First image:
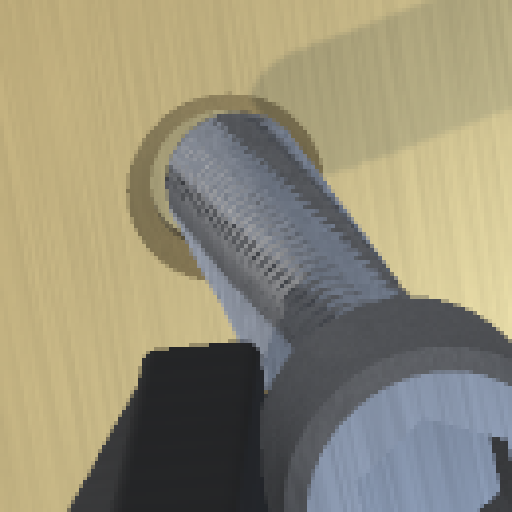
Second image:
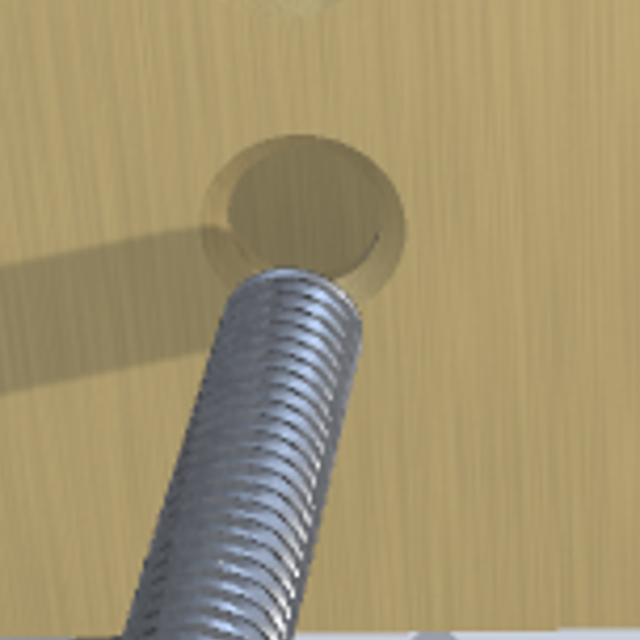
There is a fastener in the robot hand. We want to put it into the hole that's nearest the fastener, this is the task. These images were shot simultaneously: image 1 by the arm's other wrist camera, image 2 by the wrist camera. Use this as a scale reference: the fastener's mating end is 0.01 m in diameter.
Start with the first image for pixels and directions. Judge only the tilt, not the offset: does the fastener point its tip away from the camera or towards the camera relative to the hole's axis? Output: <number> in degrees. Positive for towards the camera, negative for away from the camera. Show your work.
If it were straight, the fastener would be seen about 19° from end-on
It's seen about 17° from end-on
Its rear end leans 19 - 17 = 2° towards the camera, so its tip points away from the camera
Answer: -2
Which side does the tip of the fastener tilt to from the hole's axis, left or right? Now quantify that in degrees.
Left, 4°
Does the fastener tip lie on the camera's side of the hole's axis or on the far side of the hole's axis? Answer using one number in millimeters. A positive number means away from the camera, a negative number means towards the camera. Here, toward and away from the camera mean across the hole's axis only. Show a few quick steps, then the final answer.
The first image: tip at (233, 178), hole at (226, 188)
The second image: tip at (293, 326), hole at (302, 228)
Let g be the gap along the axis, d the offset away from the first image's camera, and s the offset to the right in the first image
s ≈ 0.7 mm
In the first image it looks -0.5 mm out along the axis: 0.33 g + 0.94 d = -0.5
In the second image it looks 6.6 mm out along the axis: 0.45 g - 0.84 d + 0.3 s = 6.6
Solving: g = 8.0 mm, d = -3.3 mm
Answer: -3.3
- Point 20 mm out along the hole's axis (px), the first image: (255, 285)
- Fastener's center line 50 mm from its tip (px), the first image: (381, 409)
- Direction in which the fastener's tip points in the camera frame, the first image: [-0.25, -0.13, 0.96]
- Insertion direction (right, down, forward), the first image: [-0.18, -0.20, 0.96]
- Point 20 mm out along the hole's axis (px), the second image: (279, 369)
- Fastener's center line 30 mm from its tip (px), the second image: (221, 586)
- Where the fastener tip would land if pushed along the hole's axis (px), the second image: (301, 272)
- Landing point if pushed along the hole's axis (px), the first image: (223, 143)
